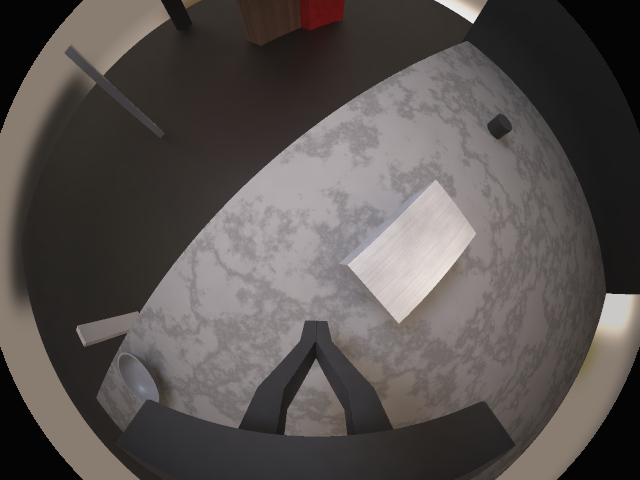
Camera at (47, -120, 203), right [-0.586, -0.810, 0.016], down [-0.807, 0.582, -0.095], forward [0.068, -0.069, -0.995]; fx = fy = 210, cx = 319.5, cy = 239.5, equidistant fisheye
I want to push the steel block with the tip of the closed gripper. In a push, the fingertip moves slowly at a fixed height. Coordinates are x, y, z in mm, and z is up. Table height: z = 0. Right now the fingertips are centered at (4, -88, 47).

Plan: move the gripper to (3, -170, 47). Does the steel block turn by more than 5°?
No.

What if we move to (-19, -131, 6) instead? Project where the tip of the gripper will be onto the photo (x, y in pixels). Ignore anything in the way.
(365, 307)

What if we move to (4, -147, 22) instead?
(370, 281)

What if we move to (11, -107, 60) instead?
(331, 311)

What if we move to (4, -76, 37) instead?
(303, 333)

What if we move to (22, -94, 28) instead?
(308, 301)

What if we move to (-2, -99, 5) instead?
(328, 314)
